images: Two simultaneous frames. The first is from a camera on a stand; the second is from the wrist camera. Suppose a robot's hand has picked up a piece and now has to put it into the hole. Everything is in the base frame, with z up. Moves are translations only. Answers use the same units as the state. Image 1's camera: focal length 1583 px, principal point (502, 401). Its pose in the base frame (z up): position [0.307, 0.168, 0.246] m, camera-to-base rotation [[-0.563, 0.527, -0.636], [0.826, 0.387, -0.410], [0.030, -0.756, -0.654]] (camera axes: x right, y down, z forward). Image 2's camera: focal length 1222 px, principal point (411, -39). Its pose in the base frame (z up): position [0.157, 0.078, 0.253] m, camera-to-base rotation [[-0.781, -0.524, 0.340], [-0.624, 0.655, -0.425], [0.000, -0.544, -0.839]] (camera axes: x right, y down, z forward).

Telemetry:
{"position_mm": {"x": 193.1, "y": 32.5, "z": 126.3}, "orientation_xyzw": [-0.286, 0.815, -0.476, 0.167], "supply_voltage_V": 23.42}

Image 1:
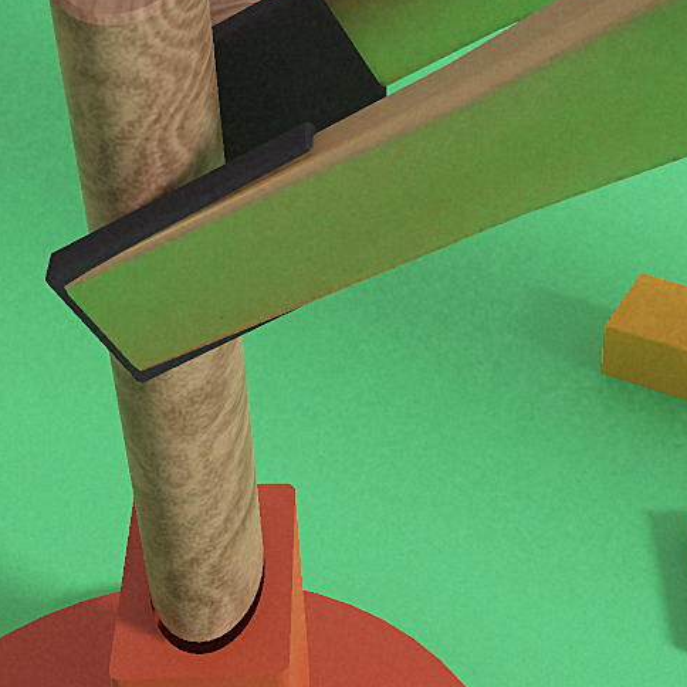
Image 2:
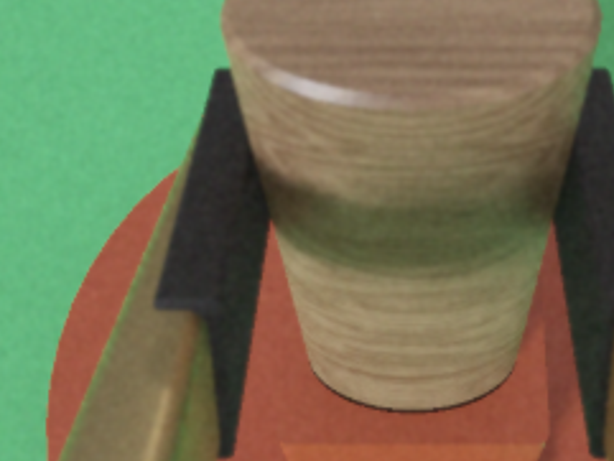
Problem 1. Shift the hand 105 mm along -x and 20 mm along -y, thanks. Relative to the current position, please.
{"x": -105.0, "y": -20.0, "z": 0.0}
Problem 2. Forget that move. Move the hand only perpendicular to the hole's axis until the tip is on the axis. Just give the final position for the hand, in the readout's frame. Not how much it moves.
{"x": 193.2, "y": 32.4, "z": 126.3}
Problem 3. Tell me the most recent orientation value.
[-0.286, 0.815, -0.476, 0.167]
